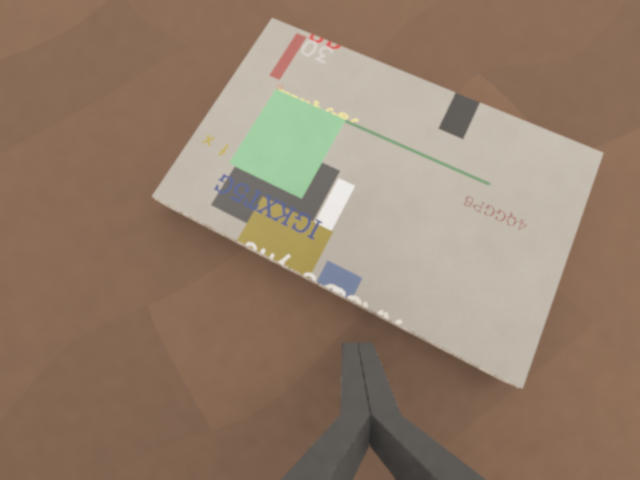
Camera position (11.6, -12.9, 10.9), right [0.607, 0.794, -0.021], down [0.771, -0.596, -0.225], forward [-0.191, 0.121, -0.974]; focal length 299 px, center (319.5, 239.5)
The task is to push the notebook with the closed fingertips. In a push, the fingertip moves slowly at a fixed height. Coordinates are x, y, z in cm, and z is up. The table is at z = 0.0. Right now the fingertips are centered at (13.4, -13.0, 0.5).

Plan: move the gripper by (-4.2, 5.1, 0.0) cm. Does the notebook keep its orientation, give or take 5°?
No
